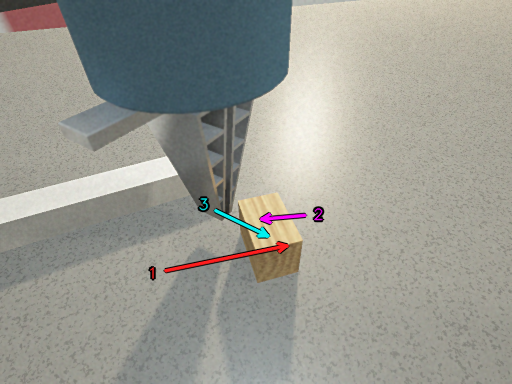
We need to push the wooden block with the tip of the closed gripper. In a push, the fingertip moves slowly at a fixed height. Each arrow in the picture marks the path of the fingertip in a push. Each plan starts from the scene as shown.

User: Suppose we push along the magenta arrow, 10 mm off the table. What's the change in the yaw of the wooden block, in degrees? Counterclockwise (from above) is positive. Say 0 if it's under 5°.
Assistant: 43

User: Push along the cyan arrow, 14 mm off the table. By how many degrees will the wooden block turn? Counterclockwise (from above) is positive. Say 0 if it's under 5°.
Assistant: -18
